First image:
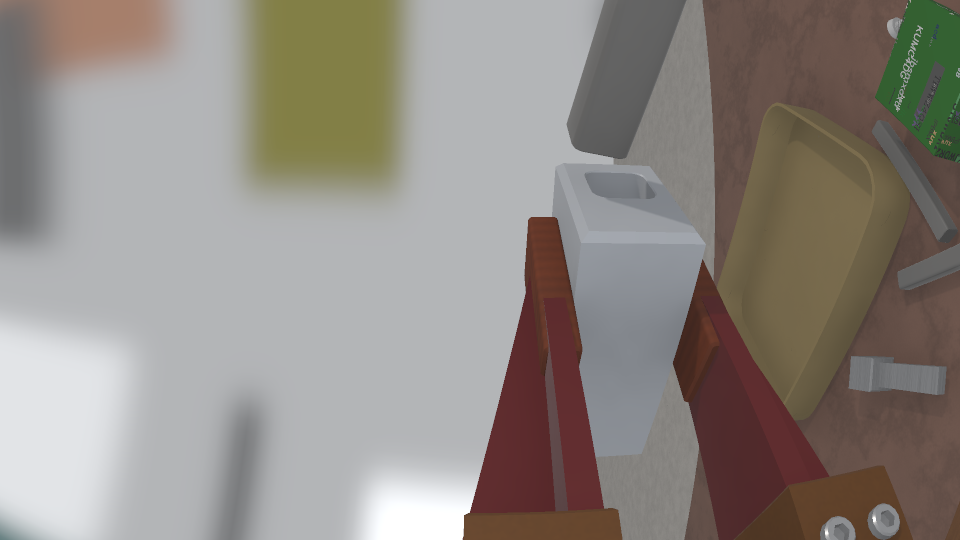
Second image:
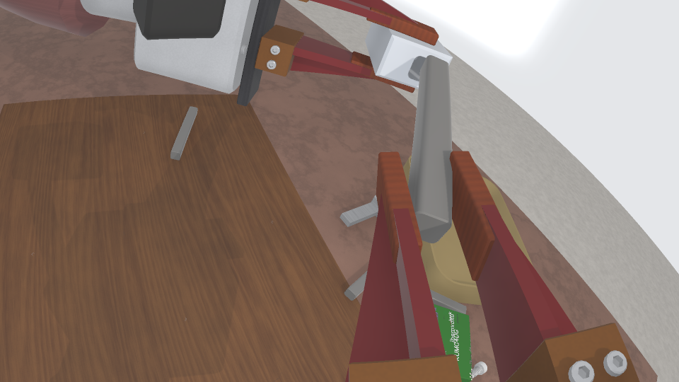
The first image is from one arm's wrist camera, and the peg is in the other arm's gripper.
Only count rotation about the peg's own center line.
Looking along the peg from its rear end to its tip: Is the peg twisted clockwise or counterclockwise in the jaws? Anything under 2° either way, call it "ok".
clockwise
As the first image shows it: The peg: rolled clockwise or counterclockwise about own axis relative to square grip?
clockwise
